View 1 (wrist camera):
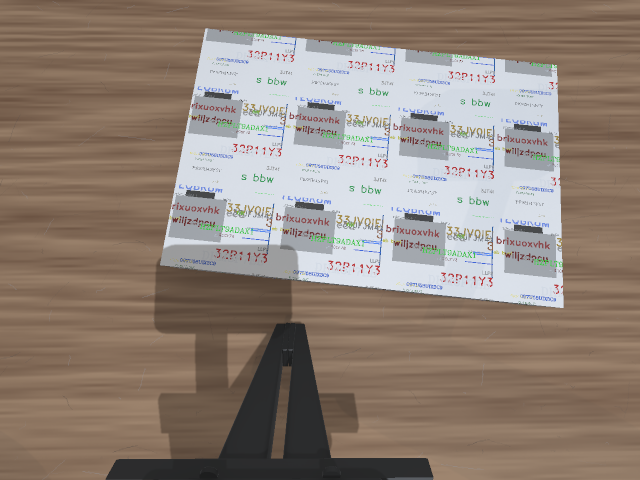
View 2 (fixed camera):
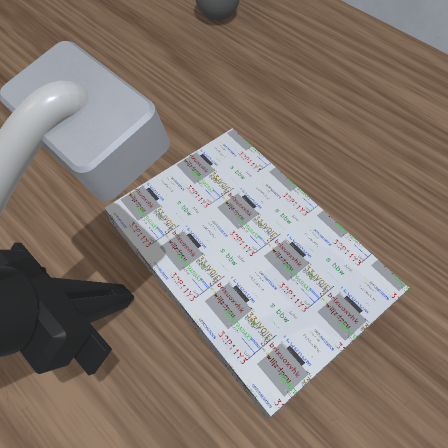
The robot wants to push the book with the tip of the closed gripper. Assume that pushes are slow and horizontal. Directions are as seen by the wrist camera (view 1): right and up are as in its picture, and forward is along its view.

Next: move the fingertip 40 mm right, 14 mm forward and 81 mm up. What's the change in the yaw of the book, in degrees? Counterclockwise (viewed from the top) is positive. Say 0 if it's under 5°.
0

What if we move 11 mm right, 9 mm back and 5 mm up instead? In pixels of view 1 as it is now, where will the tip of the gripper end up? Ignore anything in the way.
(312, 326)
